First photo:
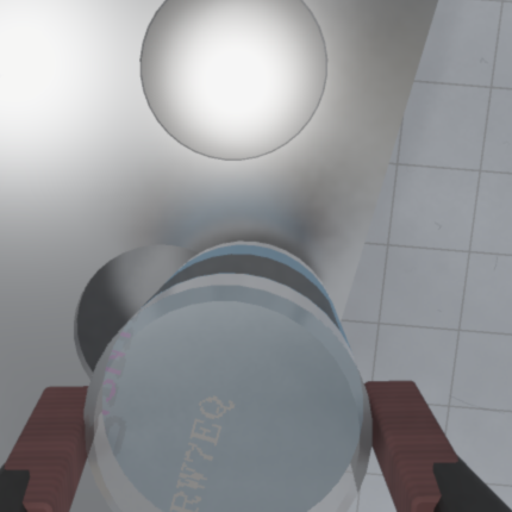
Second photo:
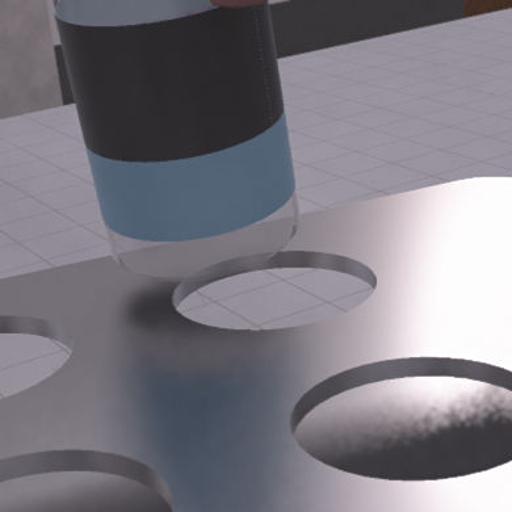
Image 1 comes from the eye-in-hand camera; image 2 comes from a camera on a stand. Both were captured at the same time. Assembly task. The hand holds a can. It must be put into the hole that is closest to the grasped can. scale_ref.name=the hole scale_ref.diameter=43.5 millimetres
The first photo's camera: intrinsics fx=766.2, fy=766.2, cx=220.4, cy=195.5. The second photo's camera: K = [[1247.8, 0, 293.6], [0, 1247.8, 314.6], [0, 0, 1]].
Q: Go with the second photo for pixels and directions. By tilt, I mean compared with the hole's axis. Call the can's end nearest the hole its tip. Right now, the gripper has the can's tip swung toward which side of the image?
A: Right

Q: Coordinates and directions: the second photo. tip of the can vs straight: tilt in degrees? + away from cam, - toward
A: +6°

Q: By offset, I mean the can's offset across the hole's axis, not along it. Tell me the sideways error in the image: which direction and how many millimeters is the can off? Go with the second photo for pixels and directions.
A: Left, 13.4 mm

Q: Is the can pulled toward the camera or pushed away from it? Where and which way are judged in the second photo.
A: pushed

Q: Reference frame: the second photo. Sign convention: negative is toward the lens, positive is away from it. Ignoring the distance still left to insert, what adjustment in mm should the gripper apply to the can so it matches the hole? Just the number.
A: -15.4
